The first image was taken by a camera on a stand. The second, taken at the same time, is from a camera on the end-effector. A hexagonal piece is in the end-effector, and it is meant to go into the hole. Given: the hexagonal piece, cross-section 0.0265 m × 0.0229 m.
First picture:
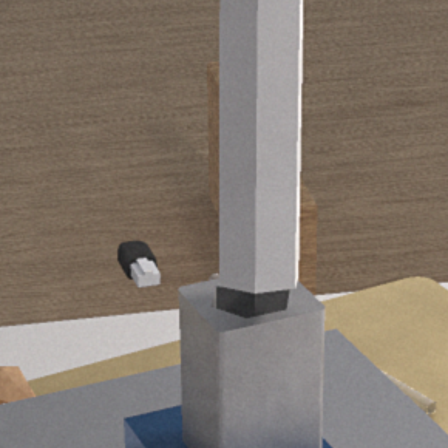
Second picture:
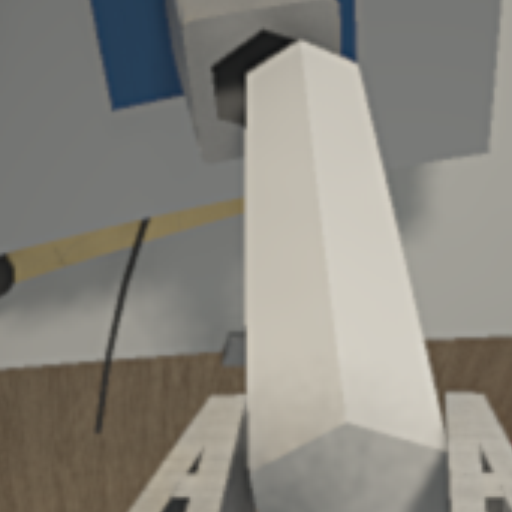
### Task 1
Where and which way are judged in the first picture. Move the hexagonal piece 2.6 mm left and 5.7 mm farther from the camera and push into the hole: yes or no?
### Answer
No. Swing the hexagonal piece's tail end 11.3° closer to the camera, pivoting on its tip. Then make that move, and slide it straight in.
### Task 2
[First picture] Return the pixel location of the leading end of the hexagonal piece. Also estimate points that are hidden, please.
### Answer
(259, 281)
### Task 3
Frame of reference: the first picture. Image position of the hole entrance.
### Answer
(250, 298)
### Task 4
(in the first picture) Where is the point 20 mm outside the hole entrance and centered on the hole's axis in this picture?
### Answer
(250, 240)
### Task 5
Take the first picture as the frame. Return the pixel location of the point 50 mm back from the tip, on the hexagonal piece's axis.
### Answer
(260, 118)
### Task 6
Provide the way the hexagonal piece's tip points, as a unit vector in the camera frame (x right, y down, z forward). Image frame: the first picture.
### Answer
[0.02, 0.95, 0.32]
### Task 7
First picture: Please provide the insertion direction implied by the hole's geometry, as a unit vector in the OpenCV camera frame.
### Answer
[0.05, 0.87, 0.49]
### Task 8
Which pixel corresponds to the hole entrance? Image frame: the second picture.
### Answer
(267, 83)
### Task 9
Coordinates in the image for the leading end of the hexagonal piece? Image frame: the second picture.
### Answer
(304, 97)
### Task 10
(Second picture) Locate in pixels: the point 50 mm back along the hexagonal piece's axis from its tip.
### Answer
(318, 224)
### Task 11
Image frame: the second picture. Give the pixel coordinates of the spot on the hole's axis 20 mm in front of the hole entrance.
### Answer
(286, 128)
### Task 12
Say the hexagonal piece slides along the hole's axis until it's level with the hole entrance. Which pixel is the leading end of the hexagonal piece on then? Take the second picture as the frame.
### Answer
(295, 78)
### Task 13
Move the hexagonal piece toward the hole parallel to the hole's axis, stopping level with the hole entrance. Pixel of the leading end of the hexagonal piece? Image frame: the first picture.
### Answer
(259, 306)
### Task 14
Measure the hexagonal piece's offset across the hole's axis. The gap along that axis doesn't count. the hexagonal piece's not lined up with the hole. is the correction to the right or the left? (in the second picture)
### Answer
to the left
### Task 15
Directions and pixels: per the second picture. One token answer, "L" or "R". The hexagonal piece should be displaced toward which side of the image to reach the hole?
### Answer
L
